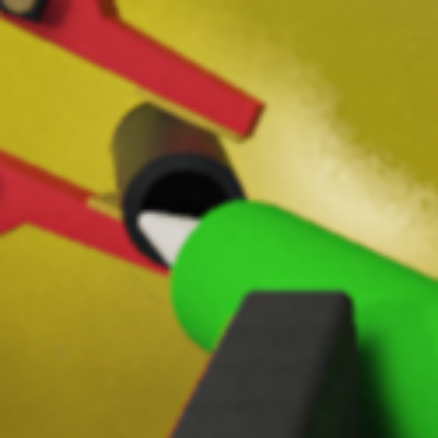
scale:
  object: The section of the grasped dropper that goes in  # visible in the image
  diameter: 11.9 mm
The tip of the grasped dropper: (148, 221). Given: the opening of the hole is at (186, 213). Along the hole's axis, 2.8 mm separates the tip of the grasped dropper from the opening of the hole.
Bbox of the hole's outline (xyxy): [139, 168, 232, 255]
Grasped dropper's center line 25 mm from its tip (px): (223, 266)
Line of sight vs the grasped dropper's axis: 24°
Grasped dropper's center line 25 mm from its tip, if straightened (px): (161, 282)
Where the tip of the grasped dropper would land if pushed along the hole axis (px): (146, 216)
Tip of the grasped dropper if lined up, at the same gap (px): (188, 218)
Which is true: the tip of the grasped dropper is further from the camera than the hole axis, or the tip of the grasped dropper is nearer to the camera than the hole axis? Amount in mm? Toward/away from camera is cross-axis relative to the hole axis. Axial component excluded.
0.8 mm nearer
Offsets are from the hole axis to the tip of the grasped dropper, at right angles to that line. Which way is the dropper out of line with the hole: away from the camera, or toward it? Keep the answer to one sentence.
It is out of line toward the camera.
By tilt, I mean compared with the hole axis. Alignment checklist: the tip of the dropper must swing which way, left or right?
right
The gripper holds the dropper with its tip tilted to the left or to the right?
The tip is tilted to the left.
